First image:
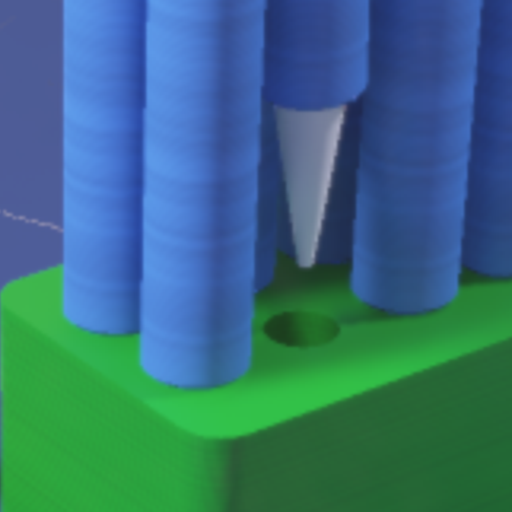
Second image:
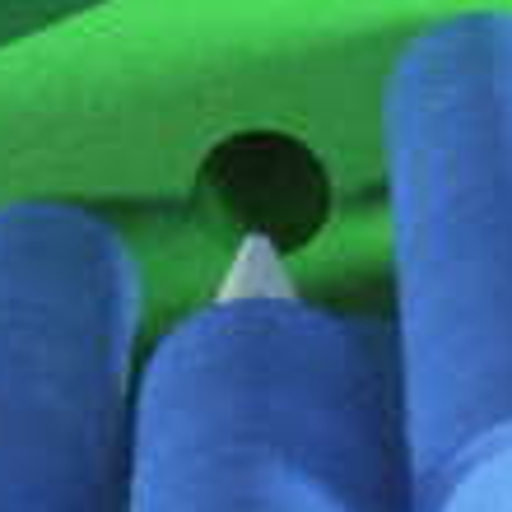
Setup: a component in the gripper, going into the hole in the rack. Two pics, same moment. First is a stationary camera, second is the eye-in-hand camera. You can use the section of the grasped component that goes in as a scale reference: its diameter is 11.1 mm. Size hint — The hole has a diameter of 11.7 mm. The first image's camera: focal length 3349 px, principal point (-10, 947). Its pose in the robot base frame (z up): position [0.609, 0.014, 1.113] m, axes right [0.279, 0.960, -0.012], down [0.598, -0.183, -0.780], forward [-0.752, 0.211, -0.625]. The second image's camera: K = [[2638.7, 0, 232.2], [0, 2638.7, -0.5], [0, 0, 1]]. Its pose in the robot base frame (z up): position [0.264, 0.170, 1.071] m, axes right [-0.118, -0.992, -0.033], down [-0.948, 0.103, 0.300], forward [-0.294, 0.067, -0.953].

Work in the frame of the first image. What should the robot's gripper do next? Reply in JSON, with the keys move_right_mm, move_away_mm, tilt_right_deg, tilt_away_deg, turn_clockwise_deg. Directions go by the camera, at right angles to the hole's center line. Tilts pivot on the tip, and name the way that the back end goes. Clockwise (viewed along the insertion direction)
{"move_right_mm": -0.1, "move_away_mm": -0.1, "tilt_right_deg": 1, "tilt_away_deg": 1, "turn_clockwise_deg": 0}
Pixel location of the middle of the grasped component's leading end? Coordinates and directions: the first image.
(305, 263)
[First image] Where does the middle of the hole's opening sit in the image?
(301, 328)
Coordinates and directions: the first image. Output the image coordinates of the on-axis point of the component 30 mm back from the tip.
(309, 76)
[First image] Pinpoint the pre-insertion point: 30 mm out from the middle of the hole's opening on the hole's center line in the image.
(310, 145)
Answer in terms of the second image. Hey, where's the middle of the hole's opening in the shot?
(261, 195)
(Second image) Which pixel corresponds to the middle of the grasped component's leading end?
(257, 247)
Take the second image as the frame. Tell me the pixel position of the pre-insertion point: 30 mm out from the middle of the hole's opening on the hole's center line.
(252, 350)
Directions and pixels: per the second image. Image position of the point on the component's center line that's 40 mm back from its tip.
(260, 480)
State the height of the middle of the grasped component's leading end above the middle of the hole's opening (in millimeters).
10.9 mm
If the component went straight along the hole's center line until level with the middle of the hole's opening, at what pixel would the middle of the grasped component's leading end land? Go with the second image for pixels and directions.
(260, 196)
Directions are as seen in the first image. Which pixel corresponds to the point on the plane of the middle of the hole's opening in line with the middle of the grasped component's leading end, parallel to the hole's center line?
(302, 328)
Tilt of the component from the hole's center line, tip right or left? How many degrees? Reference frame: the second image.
left, 2°
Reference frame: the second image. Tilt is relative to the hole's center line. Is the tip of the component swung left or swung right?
It's swung left.
